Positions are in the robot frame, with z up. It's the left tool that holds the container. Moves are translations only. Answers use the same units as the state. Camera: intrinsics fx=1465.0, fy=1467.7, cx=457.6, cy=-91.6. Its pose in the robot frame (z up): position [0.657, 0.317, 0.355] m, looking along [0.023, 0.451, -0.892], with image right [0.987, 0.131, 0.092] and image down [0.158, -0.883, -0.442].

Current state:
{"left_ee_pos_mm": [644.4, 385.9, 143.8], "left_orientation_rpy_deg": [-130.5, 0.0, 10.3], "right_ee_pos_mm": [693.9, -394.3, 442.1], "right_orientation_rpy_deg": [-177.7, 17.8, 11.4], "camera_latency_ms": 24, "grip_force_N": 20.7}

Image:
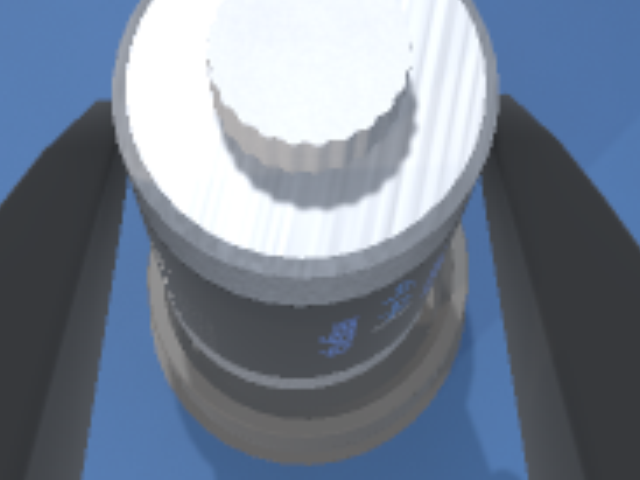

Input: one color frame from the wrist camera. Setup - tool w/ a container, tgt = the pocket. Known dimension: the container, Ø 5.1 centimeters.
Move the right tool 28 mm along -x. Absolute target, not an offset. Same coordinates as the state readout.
[665.9, -394.3, 442.1]

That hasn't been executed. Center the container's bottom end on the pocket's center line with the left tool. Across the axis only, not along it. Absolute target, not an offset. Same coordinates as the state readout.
[646.3, 385.5, 143.8]
